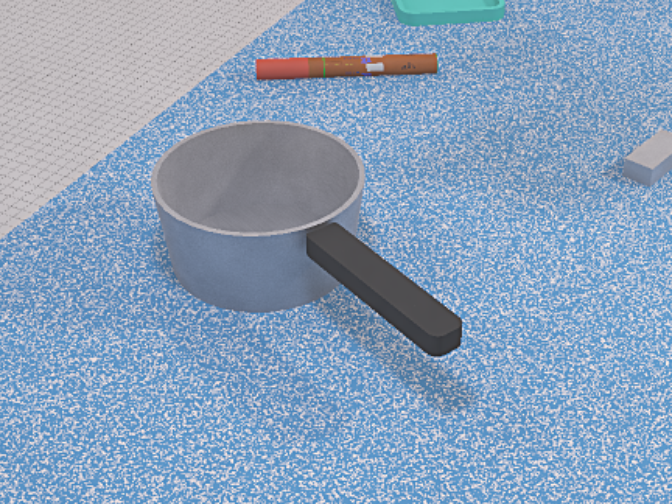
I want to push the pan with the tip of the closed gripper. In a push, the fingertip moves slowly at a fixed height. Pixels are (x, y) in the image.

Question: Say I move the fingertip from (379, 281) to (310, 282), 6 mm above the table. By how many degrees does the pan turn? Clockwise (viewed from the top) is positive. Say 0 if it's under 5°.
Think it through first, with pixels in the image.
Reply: In the image, it goes mostly left.
The center of mass is at (268, 230). Projected to the push's height, it's at (269, 254).
The push's line passes below the center of mass.
Pushing left, below the center of mass, turns it clockwise.
Answer: 20
